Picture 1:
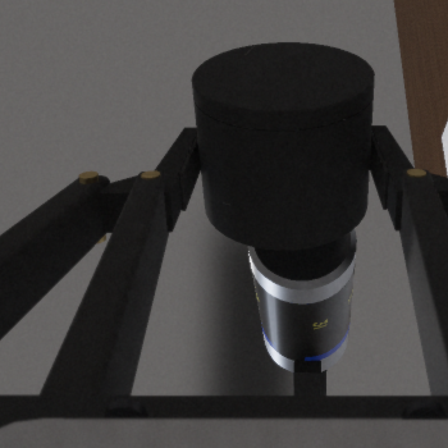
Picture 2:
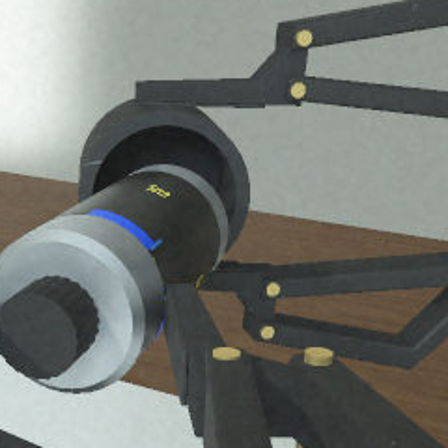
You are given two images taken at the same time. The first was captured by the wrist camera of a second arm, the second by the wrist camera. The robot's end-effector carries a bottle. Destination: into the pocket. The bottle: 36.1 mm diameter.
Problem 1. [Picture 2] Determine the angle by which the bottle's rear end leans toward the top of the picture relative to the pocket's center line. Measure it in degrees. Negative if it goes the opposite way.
0
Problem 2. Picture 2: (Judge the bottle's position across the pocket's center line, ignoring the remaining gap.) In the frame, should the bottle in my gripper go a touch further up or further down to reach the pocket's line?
up
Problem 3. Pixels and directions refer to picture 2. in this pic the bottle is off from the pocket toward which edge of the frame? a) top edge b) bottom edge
b
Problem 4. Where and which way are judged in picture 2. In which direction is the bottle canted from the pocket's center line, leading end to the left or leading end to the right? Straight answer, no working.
Right
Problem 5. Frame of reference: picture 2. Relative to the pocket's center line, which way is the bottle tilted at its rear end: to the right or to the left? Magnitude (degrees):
Left, 21°
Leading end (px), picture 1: [301, 236]
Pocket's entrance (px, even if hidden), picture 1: [286, 198]
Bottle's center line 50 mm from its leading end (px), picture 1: [304, 303]
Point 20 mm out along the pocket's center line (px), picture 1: [287, 248]
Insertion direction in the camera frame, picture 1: [-0.03, -0.87, -0.48]
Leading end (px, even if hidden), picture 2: [167, 226]
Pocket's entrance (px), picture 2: [164, 198]
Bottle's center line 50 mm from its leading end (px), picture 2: [107, 276]
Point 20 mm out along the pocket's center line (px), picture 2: [169, 214]
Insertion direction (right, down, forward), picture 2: [0.01, -0.35, 0.94]
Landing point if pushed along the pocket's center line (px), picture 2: [163, 214]
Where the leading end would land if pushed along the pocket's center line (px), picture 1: [301, 198]
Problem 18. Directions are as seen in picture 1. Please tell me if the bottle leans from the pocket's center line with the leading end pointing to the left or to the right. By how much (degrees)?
Left, 1°
